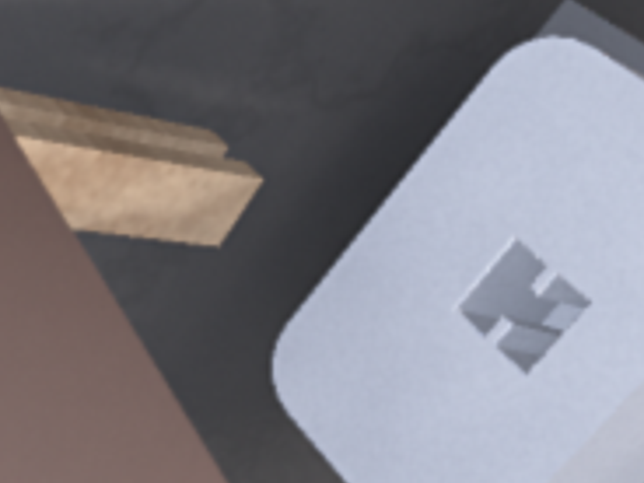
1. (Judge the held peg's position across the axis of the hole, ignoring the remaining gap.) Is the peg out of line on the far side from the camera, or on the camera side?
On the far side from the camera, 22.2 mm.
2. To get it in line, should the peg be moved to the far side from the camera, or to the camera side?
To the camera side, 22.2 mm.
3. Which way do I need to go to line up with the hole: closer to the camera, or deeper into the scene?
Closer to the camera.
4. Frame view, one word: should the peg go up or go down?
down
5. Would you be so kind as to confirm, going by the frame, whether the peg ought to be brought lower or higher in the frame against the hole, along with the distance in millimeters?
Lower, 3.6 mm
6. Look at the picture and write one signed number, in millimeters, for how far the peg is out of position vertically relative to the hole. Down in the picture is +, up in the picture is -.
-3.6 mm
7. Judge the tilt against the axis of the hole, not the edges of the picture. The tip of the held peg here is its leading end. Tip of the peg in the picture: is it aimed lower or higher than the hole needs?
higher
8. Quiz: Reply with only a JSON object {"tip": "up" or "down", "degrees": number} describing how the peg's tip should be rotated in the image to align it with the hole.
{"tip": "down", "degrees": 4.6}
